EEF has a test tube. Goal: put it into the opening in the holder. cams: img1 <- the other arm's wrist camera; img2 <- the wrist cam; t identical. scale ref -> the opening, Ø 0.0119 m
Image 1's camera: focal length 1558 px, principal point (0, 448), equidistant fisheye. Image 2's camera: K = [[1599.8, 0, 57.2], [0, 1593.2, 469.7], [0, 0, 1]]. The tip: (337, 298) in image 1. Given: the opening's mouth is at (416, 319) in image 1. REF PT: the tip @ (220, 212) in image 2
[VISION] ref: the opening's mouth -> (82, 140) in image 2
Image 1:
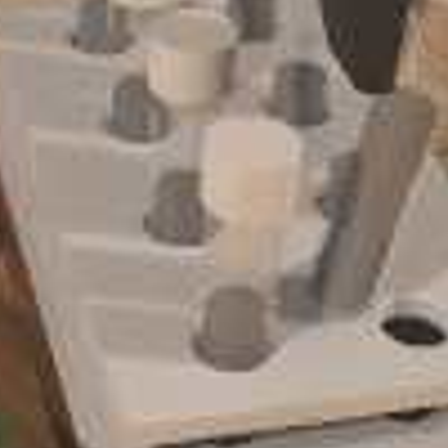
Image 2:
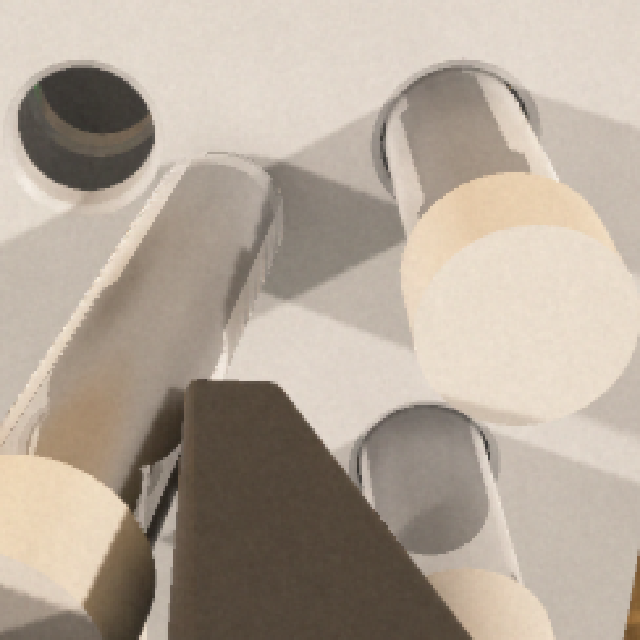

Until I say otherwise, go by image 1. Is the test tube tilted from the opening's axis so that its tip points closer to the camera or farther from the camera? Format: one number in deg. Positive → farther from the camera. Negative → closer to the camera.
-4

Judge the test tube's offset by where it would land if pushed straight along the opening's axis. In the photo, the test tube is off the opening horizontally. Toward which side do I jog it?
The right side

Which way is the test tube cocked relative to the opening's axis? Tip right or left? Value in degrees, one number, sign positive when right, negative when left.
-9

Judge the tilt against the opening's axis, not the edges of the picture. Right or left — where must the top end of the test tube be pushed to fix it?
It must be pushed to the left.
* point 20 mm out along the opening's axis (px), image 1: (437, 216)
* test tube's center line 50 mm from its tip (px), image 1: (434, 22)
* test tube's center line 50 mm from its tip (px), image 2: (64, 506)
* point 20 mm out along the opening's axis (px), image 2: (59, 226)
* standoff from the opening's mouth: 1.0 mm
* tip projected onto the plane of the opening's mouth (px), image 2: (220, 208)
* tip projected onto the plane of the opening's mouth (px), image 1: (336, 303)
